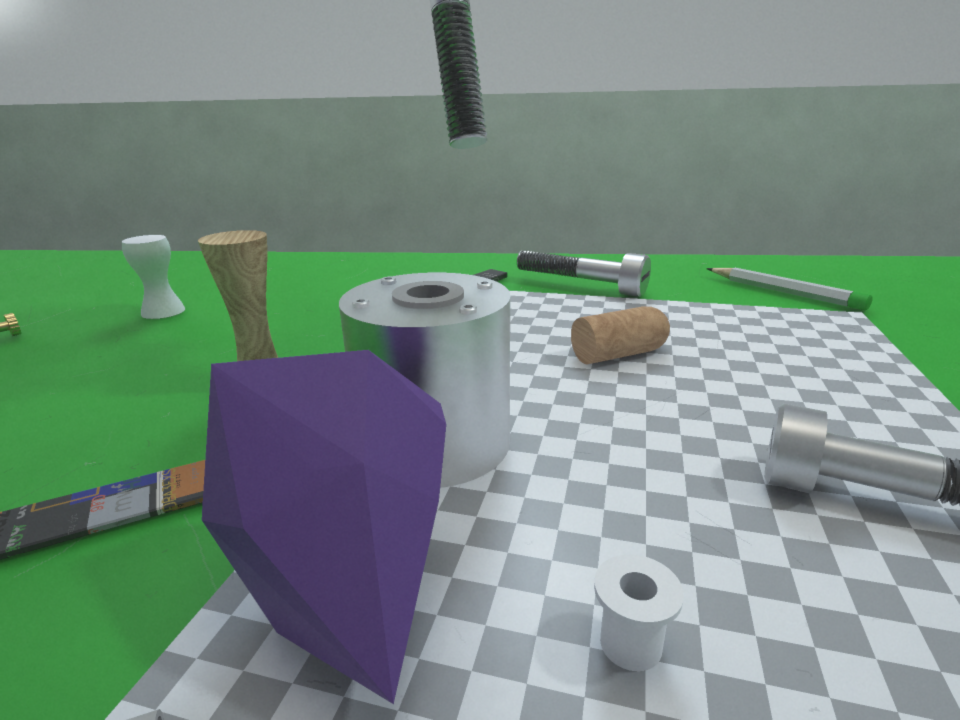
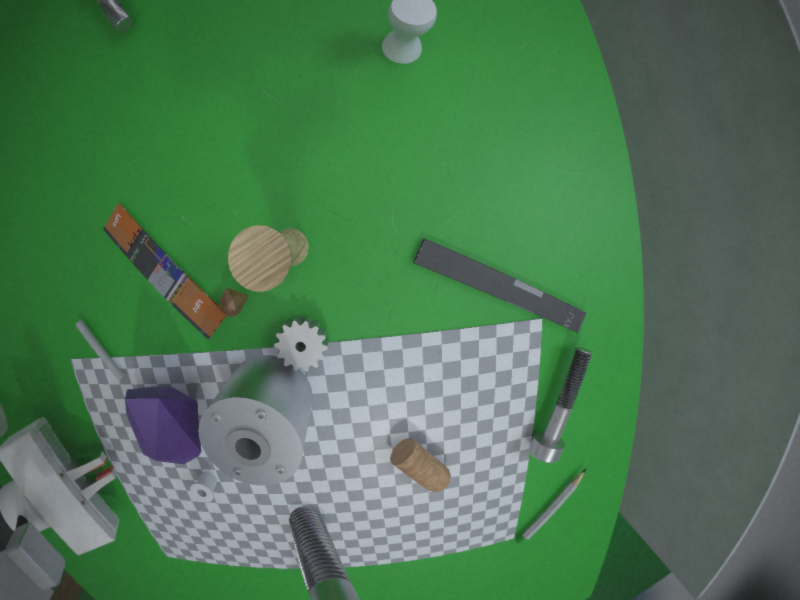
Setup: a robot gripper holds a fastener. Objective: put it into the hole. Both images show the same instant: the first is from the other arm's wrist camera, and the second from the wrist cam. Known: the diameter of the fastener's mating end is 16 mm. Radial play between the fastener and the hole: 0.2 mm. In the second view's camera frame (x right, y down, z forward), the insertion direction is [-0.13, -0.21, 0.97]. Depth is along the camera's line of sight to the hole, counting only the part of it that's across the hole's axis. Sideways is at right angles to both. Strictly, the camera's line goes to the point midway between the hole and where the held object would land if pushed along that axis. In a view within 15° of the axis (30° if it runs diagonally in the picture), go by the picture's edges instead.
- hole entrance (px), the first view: [427, 291]
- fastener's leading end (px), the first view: [468, 143]
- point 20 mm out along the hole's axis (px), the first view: [424, 238]
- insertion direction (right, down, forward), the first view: [0.02, 0.91, 0.42]
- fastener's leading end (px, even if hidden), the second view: [305, 518]
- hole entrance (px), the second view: [247, 449]
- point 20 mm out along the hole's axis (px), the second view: [239, 470]
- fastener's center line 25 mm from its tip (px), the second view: [315, 550]
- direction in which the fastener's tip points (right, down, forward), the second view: [-0.40, 0.02, 0.92]
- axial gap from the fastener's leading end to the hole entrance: 50 mm
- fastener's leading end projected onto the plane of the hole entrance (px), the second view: [313, 455]
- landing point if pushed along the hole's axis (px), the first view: [471, 265]

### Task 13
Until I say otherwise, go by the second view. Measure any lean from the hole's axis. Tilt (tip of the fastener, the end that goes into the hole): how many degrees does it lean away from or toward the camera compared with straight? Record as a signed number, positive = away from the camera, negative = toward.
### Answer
18°

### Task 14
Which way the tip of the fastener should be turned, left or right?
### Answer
It should be turned to the right.

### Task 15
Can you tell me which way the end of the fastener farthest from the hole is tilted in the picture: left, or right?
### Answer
Right

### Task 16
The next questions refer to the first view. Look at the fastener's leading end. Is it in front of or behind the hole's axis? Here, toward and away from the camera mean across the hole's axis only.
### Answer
behind
